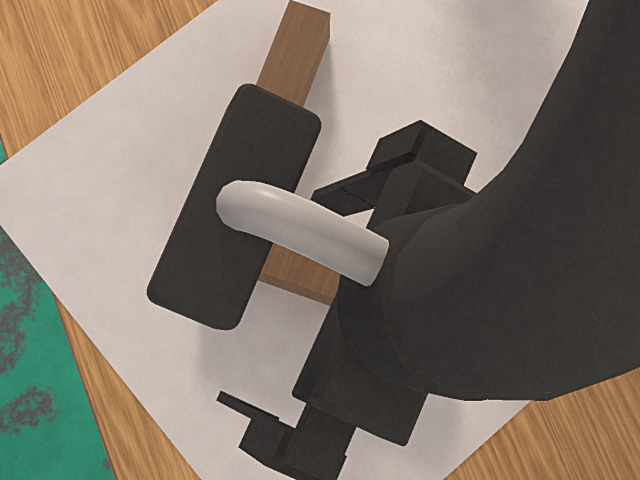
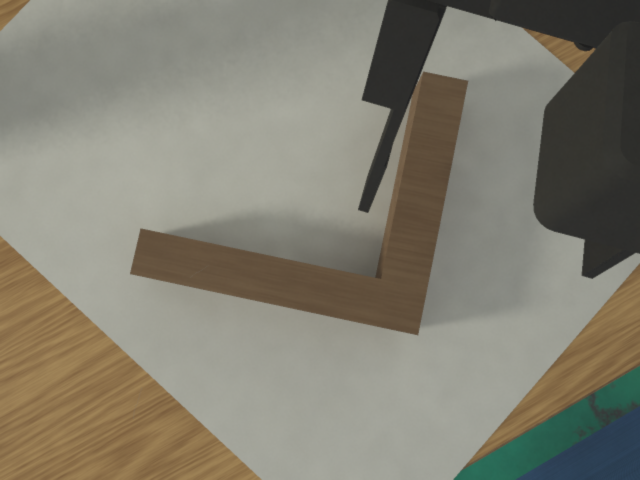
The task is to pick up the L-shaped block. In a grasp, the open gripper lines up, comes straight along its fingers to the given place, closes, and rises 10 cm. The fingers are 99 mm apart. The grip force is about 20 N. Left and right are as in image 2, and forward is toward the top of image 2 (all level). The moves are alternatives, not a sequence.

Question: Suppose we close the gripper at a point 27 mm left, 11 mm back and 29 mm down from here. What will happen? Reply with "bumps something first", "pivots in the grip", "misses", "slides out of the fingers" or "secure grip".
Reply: secure grip

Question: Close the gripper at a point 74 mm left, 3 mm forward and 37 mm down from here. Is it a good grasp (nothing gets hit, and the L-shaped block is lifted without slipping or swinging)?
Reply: No.

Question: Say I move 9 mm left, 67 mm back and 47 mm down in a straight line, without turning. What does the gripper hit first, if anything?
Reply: The L-shaped block

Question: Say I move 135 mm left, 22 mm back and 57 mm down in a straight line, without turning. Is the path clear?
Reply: No

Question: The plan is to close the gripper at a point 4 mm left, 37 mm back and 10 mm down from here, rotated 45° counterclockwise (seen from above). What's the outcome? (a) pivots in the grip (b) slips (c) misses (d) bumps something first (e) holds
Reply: c

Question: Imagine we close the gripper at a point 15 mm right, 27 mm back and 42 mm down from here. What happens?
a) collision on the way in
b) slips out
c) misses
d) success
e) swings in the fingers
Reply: a

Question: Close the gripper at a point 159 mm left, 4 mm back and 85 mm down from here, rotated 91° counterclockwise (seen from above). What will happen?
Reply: A finger hits the table on the way in.

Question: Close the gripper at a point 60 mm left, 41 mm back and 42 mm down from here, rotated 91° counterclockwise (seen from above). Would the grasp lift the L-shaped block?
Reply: Yes.

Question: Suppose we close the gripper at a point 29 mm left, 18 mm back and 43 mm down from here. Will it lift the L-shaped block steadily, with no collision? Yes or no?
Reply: Yes

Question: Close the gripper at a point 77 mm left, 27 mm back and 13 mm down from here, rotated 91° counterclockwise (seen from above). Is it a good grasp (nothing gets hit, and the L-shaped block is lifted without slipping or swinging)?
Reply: No
